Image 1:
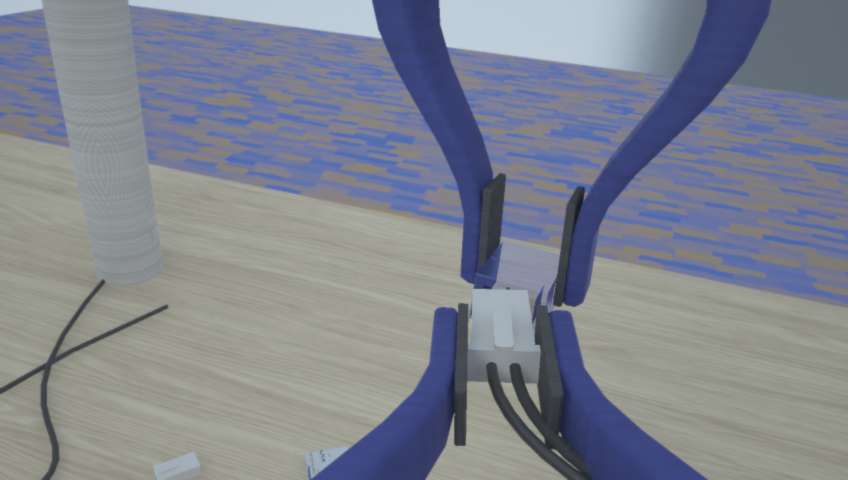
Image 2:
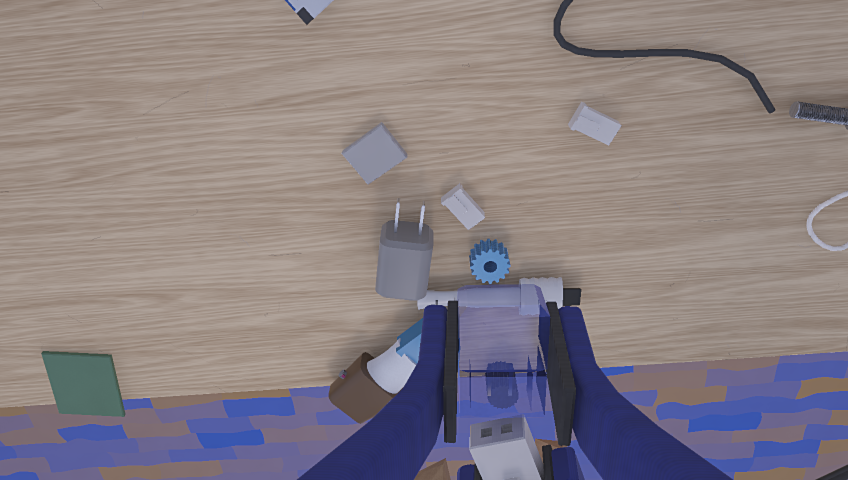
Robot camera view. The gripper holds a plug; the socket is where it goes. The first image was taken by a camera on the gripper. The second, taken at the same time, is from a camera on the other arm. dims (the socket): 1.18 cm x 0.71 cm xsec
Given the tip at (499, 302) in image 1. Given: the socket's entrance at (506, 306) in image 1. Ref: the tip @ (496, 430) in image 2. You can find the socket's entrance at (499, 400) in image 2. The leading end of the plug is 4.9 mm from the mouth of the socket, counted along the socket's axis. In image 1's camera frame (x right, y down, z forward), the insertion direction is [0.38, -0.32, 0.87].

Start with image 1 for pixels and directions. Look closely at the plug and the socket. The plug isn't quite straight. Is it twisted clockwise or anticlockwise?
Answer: anticlockwise

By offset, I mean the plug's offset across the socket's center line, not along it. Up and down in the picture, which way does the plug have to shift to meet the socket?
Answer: Down

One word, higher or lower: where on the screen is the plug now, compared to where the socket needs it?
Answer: higher

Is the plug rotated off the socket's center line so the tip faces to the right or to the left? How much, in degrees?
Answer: 18 degrees left

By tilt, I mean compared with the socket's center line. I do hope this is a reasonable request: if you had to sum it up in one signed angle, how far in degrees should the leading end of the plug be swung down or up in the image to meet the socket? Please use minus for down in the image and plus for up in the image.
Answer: -7°

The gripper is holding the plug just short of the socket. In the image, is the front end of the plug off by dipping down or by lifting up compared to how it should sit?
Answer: up

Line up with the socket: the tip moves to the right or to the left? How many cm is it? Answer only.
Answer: 0.0 cm

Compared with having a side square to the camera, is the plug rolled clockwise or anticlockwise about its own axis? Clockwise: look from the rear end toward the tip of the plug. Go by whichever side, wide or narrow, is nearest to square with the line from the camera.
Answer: Clockwise
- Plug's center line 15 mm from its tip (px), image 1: (501, 344)
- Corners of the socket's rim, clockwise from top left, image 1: (483, 285), (535, 299), (530, 327), (479, 313)
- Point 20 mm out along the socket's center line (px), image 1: (479, 349)
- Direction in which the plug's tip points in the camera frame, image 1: [0.07, -0.45, 0.89]
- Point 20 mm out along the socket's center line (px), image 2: (497, 478)
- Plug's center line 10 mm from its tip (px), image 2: (510, 464)
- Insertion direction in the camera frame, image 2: [-0.03, -0.92, -0.38]
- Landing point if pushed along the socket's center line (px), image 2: (496, 410)
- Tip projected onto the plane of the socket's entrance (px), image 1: (505, 293)

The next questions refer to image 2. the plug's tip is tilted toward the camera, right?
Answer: yes

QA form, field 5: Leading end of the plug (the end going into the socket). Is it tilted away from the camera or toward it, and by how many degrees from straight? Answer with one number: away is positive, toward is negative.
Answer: -7°

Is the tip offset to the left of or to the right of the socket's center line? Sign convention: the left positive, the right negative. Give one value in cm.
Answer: 0.0
